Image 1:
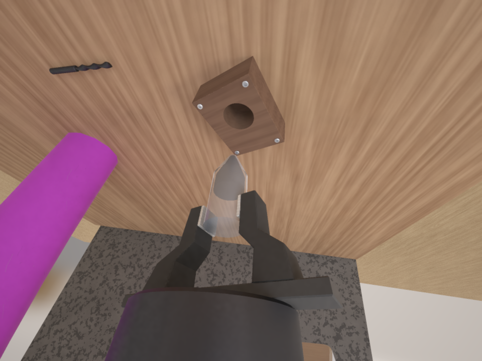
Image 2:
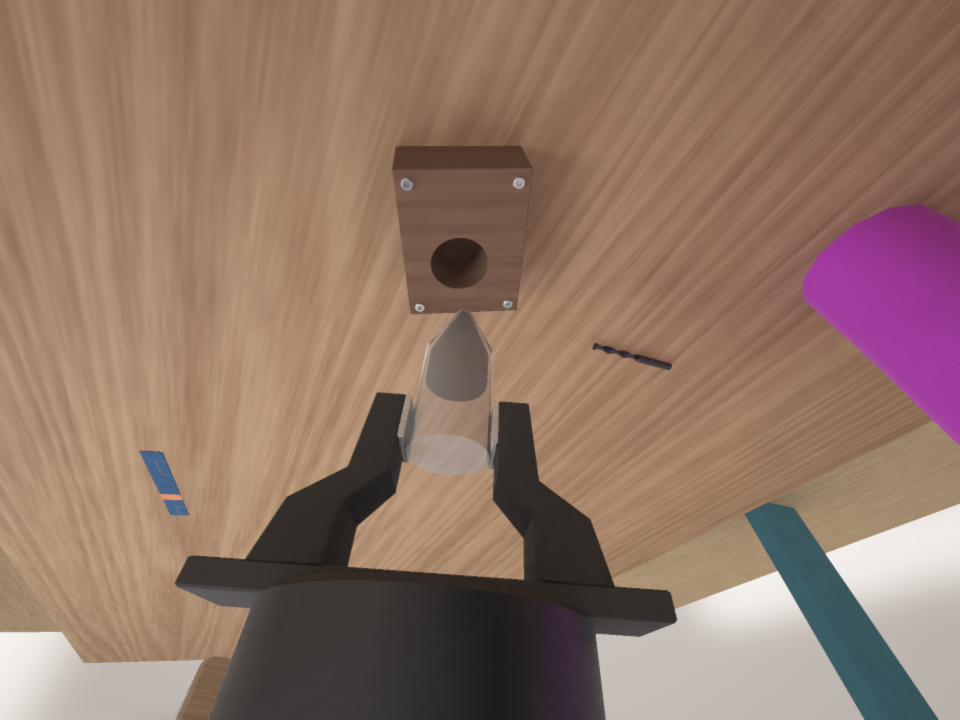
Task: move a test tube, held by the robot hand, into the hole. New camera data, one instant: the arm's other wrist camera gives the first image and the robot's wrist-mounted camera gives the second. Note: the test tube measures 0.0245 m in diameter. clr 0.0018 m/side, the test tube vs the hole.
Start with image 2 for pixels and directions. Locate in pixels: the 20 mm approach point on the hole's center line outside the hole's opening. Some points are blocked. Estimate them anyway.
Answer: [462, 288]
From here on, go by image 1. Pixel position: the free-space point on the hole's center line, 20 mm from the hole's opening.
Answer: [234, 131]
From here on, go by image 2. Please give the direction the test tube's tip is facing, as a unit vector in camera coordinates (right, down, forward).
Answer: [0.05, -0.74, 0.67]
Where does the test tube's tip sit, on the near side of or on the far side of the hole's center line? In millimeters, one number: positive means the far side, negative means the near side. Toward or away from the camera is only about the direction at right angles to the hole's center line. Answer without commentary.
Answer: -4.6
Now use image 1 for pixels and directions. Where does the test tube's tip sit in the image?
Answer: [233, 157]
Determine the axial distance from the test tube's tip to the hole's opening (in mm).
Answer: 44.9
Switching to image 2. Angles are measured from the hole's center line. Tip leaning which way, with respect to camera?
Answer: Toward the camera.
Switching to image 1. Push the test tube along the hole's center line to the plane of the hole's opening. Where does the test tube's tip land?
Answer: [241, 120]
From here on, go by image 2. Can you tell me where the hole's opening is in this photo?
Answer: [459, 264]
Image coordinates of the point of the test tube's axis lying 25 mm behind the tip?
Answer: [459, 361]
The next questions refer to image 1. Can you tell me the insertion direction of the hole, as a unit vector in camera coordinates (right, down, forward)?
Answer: [0.15, -0.81, 0.56]
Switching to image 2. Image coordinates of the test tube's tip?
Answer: [464, 314]
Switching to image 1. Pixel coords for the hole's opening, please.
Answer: [238, 117]
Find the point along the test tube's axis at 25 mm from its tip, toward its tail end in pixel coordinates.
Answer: [230, 180]
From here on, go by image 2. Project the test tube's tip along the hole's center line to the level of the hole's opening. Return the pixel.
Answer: [458, 256]
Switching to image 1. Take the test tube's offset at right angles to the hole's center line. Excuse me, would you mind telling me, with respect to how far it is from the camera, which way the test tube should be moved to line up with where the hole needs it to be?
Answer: Nearer the camera
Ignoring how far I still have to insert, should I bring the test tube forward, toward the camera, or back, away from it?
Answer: I should bring it forward.
